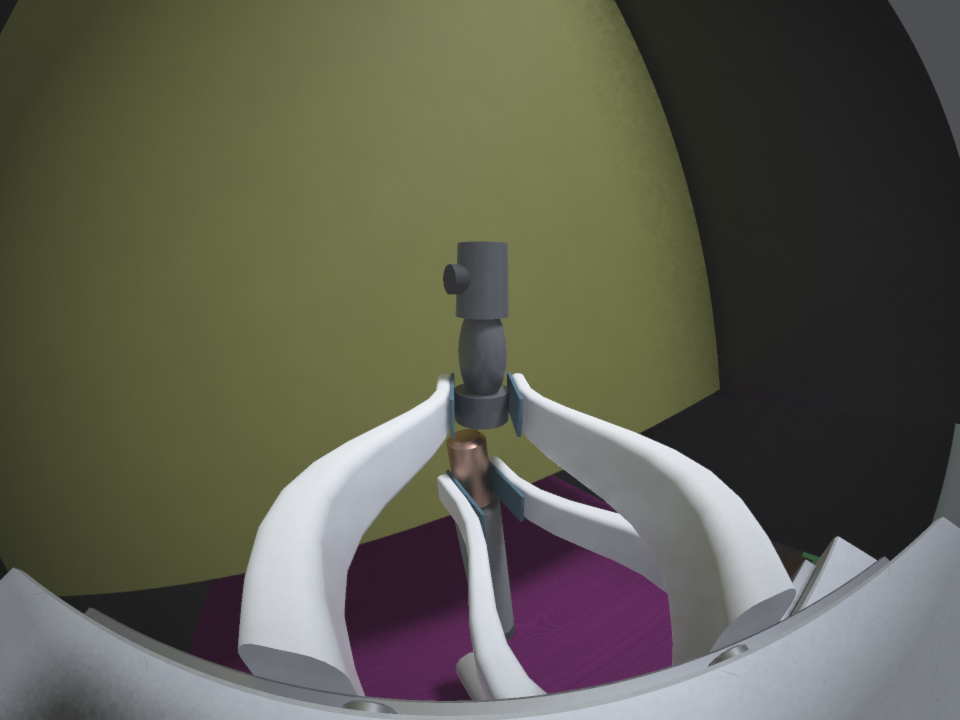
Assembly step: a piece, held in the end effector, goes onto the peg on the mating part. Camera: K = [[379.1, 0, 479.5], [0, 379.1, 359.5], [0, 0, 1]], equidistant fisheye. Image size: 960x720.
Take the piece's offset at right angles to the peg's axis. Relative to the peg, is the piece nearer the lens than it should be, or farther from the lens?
Farther
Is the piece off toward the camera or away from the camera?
away from the camera
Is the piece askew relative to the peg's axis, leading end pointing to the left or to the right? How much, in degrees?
left, 7 degrees
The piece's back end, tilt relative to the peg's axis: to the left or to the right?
right
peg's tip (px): (465, 435)
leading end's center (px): (481, 418)
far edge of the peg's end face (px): (464, 429)
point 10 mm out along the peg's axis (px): (461, 411)
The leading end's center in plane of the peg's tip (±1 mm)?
no
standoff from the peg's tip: 5 mm
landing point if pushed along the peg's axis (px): (483, 430)
